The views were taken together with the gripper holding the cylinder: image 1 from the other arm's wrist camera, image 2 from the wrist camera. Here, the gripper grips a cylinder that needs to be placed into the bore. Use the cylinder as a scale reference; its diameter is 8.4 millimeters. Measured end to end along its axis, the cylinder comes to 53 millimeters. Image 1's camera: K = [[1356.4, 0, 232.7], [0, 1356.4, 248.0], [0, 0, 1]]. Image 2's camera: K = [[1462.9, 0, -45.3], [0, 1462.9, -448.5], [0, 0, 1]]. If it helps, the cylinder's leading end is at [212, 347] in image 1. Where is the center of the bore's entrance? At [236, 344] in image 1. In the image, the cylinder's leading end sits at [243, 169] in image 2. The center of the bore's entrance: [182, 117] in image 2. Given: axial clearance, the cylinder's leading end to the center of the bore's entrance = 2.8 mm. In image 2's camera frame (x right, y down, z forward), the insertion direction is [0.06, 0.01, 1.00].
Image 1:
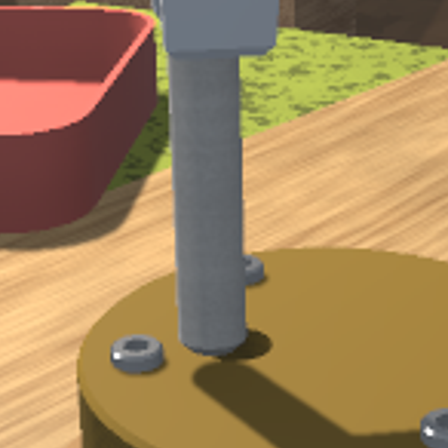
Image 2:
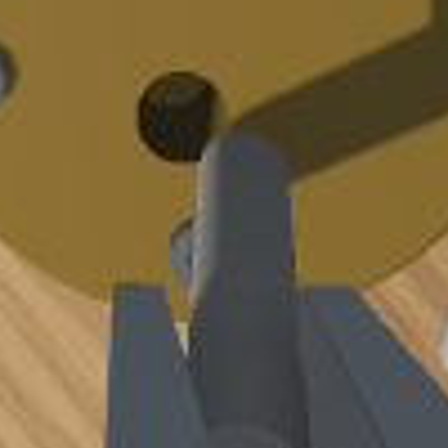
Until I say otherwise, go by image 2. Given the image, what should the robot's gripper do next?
Tilt the cylinder's rear end 7° to the right and 2° away from the viewer, pivoting on its tip. Move the cylinder 4.4 mm to the left and 5.2 mm toward the viewer. Then push it straight in.

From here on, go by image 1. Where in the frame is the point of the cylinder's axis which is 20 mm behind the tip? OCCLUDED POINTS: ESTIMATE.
[207, 190]

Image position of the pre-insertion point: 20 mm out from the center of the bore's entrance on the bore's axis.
[234, 199]

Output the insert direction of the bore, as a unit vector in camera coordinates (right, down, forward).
[0.01, 0.92, 0.40]

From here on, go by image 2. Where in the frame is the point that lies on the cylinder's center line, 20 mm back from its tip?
[244, 263]

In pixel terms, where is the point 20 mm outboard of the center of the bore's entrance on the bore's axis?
[203, 204]

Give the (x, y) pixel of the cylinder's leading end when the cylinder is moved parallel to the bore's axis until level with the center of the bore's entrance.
[239, 157]

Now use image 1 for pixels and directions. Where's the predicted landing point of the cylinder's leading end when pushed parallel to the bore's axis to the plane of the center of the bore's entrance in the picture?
[213, 367]

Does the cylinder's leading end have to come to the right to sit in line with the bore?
yes

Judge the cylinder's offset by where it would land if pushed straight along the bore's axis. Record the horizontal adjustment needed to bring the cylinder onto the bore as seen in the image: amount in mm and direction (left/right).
3.0 mm right

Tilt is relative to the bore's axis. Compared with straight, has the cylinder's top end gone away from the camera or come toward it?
Away

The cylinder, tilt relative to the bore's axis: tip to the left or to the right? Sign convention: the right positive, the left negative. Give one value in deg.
1
